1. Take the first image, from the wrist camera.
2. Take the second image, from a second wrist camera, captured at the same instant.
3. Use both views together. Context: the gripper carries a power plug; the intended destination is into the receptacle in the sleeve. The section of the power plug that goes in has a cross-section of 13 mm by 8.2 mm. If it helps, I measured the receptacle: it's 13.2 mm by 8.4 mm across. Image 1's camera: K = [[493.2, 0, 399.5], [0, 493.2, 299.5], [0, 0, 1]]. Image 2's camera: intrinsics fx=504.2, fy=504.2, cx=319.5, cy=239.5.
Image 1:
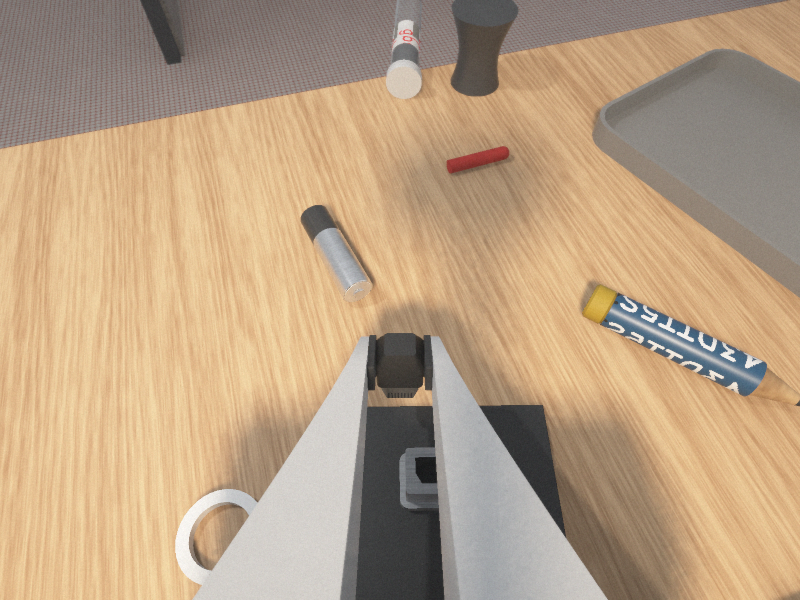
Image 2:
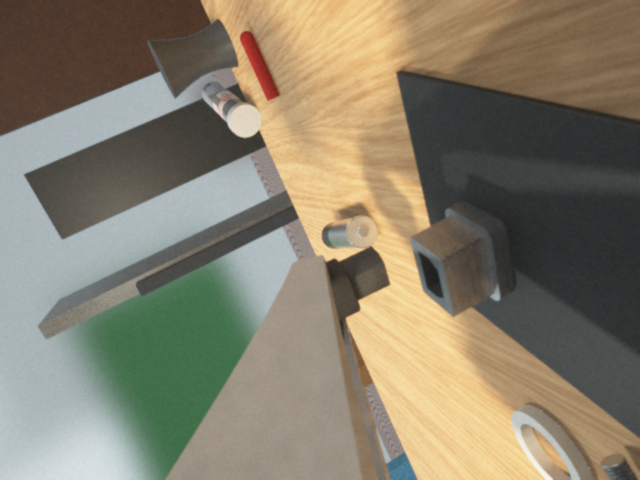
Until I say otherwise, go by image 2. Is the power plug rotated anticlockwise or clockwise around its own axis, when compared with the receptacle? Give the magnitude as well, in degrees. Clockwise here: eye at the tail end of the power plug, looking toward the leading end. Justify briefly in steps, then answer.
Across its leading end, its midline runs from (377, 251) to (386, 282)
Matched to the receptacle, that would run from (377, 251) to (386, 283)
So it's rolled about 1° clockwise
Answer: 1° clockwise

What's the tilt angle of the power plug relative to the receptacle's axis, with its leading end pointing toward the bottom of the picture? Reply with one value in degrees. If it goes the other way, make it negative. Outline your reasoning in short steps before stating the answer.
Leading end at (382, 267)
10 mm back along its center line: (354, 280)
If it were straight, that would be at (355, 282)
The difference has a component of 1.5 px toward the top of the picture
At about 3.2 px/mm, that's 1.5 / 3.2 = 0.5 mm
Its tail end leans asin(0.5 / 10) = 3° that way, so its leading end points toward the bottom of the picture
Answer: 3

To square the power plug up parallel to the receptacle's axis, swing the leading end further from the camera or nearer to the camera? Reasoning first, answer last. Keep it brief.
Leading end at (382, 267)
10 mm back along its center line: (354, 280)
If it were straight, that would be at (355, 282)
The difference has a component of 0.4 px further from the camera
At about 0.71 px/mm, that's 0.4 / 0.71 = 0.6 mm
Its tail end leans asin(0.6 / 10) = 3° that way, so its leading end points nearer to the camera
Answer: further

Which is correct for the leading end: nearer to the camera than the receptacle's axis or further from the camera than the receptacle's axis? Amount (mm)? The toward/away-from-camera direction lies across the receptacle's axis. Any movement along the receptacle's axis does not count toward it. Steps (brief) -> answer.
Image 2: leading end at (382, 267), receptacle at (431, 277)
Image 1: leading end at (400, 387), receptacle at (435, 470)
Let g be the gap along the axis, d the offset away from image 2's camera, and s the offset downward in image 2
s ≈ -9.1 mm
In image 2 it looks 11.8 mm out along the axis: 0.94 g + 0.35 d + 0.01 s = 11.8
In image 1 it looks -18.9 mm across the axis (right is positive): -0.83 d - 0.56 s = -18.9
Solving: g = 1.9 mm, d = 28.9 mm
Answer: 28.9 mm further
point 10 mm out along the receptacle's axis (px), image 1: (437, 462)
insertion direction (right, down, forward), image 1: [0.00, 0.54, 0.84]
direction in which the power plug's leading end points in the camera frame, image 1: [0.00, 0.60, 0.80]
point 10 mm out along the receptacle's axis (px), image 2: (399, 294)
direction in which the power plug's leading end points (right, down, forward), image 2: [0.90, -0.42, 0.14]
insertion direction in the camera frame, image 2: [0.87, -0.45, 0.20]
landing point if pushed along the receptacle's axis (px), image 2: (387, 264)
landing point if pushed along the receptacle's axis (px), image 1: (400, 389)

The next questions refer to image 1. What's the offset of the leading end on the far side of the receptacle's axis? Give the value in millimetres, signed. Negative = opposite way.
26.5
